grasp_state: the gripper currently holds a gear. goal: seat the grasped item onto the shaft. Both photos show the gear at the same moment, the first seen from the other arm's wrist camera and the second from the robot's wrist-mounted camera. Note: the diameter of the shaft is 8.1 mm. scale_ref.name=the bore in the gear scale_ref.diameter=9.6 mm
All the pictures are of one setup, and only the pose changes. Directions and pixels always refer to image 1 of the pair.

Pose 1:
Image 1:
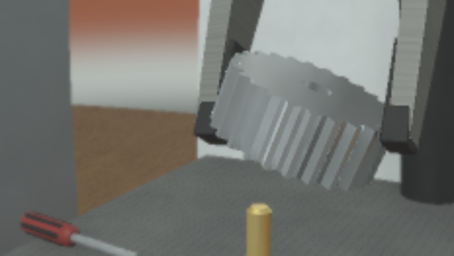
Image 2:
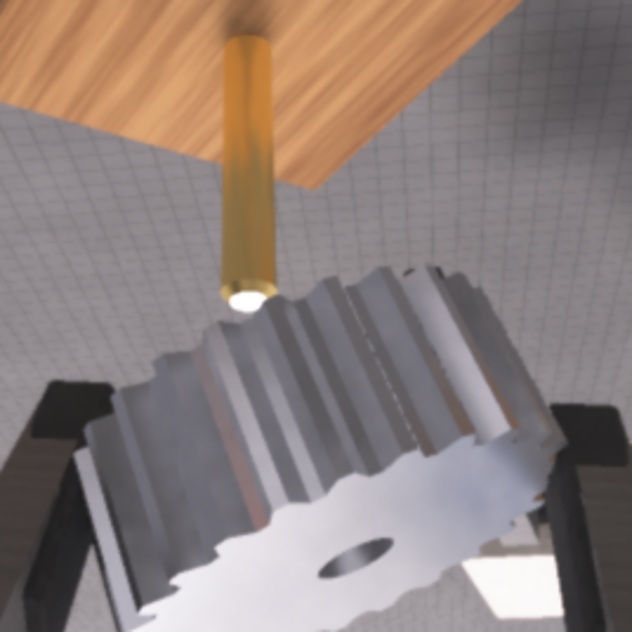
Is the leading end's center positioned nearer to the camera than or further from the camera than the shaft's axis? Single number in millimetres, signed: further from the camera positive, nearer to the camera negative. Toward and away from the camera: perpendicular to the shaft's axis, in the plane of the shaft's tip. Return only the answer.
7
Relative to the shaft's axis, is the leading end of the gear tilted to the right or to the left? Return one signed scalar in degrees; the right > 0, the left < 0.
-18
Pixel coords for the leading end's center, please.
x=293, y=144
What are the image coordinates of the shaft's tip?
x=259, y=206

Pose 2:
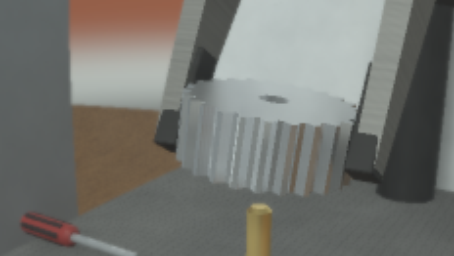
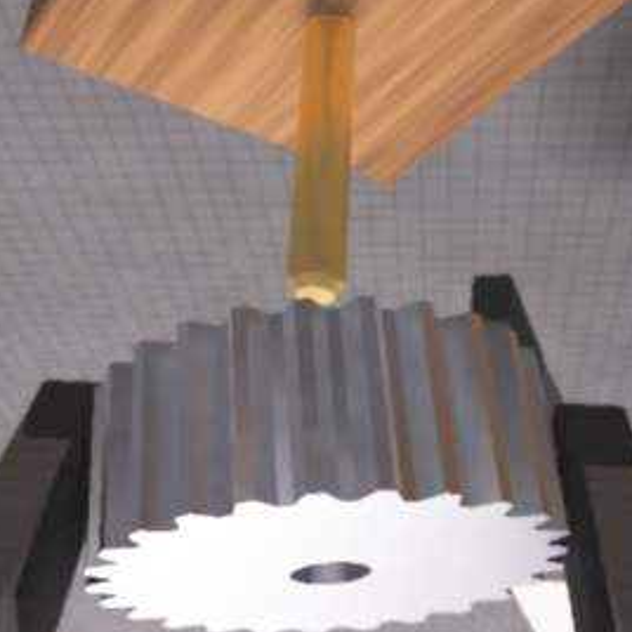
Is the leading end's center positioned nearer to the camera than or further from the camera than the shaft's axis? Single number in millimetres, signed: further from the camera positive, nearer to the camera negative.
0
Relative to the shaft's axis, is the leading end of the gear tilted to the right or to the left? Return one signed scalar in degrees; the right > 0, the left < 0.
-6
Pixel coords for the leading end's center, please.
x=264, y=163
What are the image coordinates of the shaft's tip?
x=259, y=206

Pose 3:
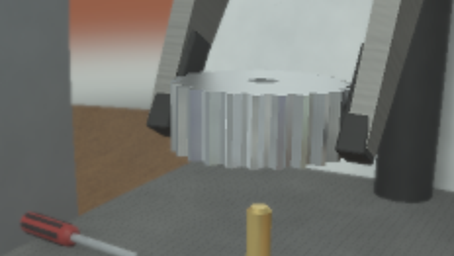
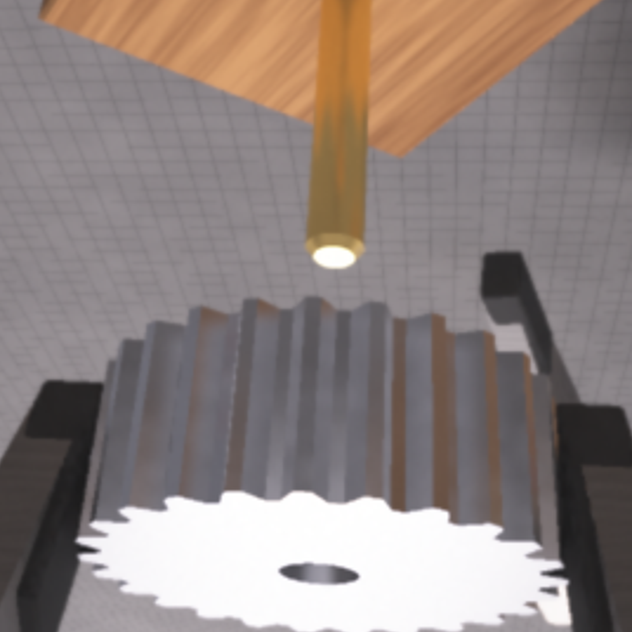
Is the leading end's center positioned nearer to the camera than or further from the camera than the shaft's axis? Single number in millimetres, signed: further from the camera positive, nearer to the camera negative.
0
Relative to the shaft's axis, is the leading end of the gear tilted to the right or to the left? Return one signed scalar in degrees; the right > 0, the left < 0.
0
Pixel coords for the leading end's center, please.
x=261, y=146
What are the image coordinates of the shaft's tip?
x=259, y=206

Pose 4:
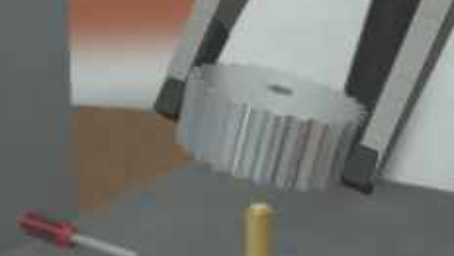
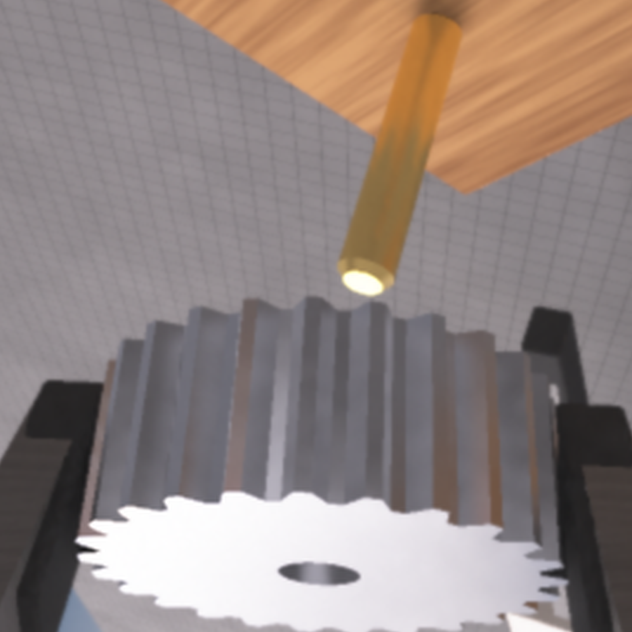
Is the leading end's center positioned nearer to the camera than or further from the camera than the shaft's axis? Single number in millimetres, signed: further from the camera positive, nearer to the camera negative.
2
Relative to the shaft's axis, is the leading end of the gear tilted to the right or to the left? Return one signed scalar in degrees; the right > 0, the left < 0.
-12
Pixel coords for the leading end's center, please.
x=263, y=151
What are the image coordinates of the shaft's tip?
x=259, y=206

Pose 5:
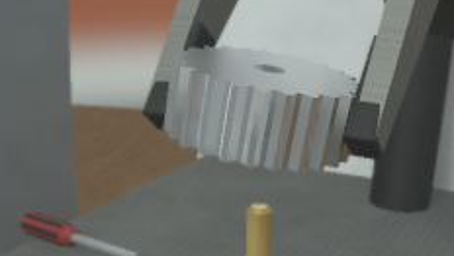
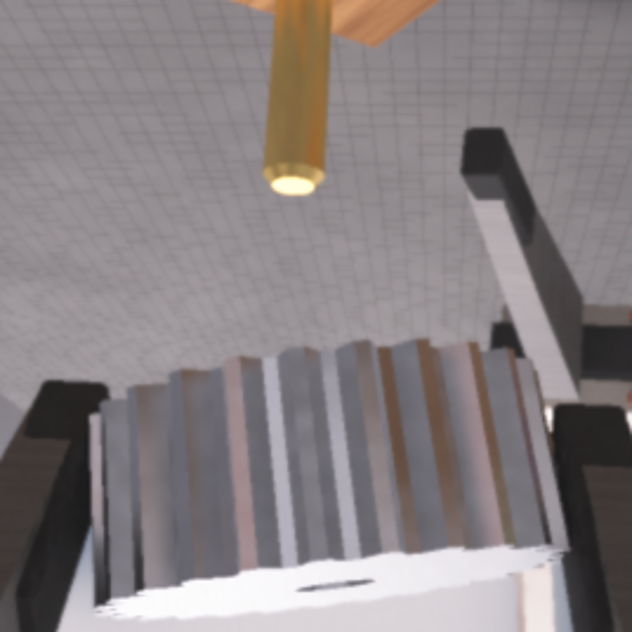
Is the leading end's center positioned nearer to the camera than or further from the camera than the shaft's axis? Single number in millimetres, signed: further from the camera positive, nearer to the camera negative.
-10
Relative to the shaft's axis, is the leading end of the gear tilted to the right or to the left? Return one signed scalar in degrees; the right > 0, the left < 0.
-8
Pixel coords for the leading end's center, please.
x=257, y=136
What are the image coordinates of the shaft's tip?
x=259, y=206

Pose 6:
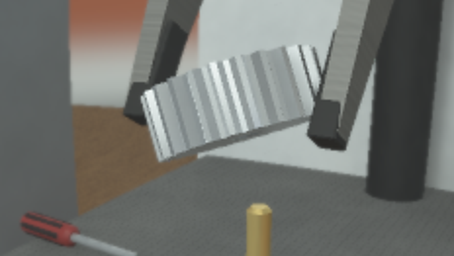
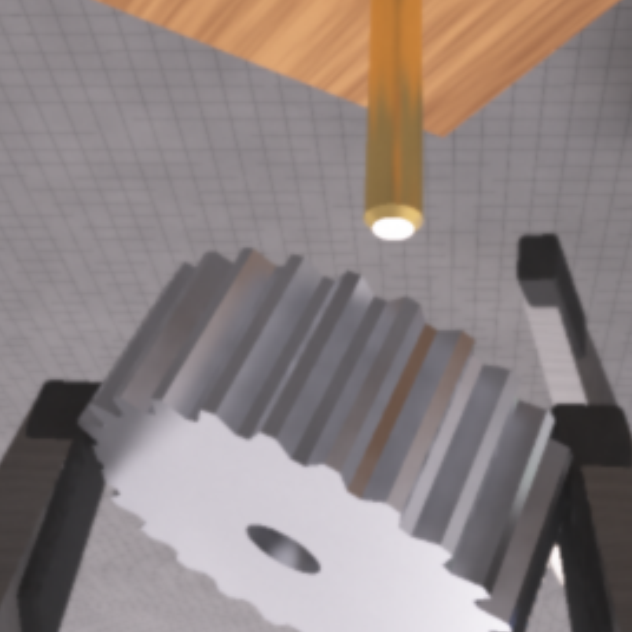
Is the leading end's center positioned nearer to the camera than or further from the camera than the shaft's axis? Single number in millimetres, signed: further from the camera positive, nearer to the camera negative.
0
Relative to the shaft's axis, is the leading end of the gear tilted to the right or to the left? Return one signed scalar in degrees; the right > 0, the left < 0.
17
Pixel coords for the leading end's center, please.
x=245, y=136
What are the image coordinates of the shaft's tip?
x=259, y=206
